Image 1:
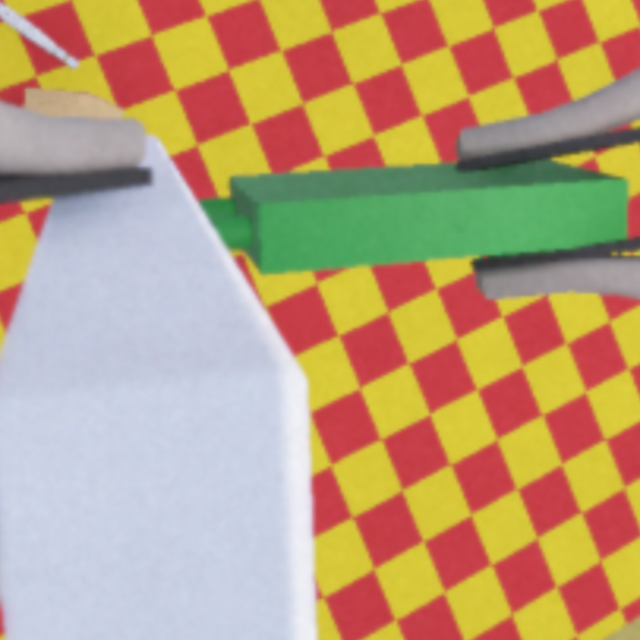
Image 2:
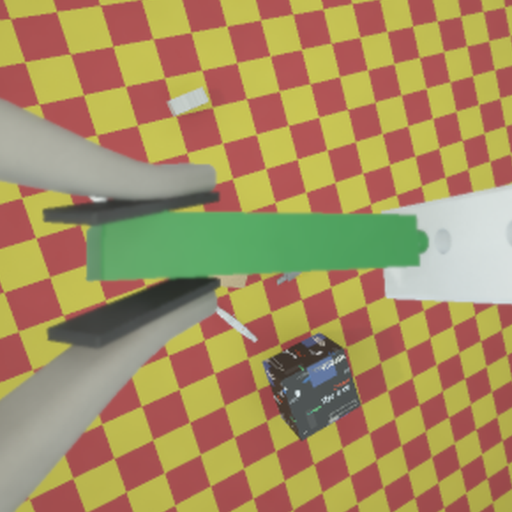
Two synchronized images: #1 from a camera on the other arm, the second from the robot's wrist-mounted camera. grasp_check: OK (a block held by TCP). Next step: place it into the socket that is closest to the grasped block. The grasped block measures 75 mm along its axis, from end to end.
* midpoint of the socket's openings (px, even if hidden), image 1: x=169, y=226
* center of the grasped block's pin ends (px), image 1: x=204, y=223
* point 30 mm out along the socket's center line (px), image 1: x=331, y=214
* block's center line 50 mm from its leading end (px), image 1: x=463, y=204
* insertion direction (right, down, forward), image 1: [-0.97, 0.06, -0.24]
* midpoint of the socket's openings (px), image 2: x=416, y=243
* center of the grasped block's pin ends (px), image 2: x=397, y=244
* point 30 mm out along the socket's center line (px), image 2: x=319, y=246
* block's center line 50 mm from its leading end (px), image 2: x=214, y=248
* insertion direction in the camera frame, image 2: [0.89, 0.03, 0.46]
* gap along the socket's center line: 6 mm
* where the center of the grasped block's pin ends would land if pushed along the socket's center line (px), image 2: x=416, y=244
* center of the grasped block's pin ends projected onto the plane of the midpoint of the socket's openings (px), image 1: x=169, y=226
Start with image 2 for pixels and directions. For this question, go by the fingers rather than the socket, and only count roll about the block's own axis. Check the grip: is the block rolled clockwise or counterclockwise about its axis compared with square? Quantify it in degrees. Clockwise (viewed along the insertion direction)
counterclockwise, 14°
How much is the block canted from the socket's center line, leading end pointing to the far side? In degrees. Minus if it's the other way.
0
